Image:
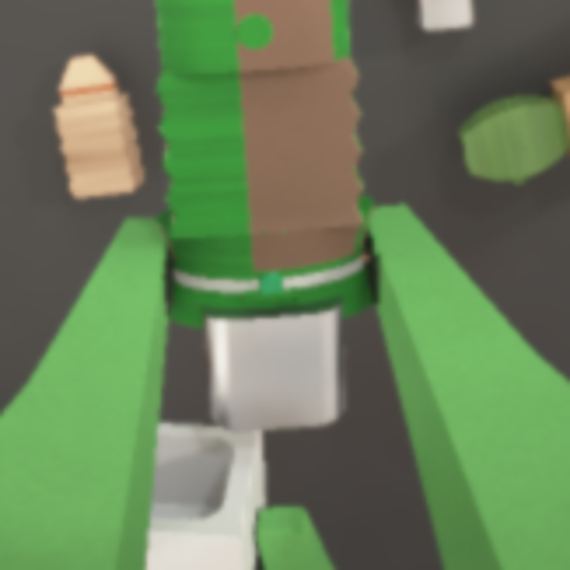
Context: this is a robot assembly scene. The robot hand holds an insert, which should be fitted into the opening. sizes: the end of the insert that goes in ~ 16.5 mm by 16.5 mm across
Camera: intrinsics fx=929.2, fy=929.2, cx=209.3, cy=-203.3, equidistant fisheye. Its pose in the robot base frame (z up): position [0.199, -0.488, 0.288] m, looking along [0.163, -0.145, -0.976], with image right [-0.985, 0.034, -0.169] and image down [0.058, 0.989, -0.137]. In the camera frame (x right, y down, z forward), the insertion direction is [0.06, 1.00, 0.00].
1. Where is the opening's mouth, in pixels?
(162, 473)

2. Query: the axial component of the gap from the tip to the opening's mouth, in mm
8.6

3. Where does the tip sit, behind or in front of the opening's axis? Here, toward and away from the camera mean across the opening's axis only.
behind

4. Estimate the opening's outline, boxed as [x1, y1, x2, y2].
[79, 430, 237, 522]

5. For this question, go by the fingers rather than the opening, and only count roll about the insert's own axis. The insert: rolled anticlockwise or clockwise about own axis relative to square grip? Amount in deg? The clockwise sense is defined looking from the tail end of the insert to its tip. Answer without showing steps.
0 deg

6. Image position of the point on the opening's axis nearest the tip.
(156, 425)

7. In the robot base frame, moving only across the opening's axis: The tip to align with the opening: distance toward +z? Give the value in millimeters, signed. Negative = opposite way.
7.9

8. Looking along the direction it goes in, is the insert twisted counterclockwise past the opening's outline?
Yes.

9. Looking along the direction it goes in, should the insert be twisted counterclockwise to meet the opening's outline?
No.

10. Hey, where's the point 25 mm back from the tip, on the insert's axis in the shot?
(266, 228)

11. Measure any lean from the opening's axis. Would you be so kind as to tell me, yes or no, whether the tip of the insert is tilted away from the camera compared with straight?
No

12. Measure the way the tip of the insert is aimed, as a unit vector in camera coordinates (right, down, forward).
[0.07, 1.00, -0.03]

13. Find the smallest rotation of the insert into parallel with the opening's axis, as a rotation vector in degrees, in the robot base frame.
[-2, 0, -1]

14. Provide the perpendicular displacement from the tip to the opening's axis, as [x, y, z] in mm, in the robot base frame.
[14.1, 1.2, 7.9]

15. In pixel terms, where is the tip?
(276, 394)

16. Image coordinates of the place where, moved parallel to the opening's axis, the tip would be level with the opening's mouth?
(278, 442)
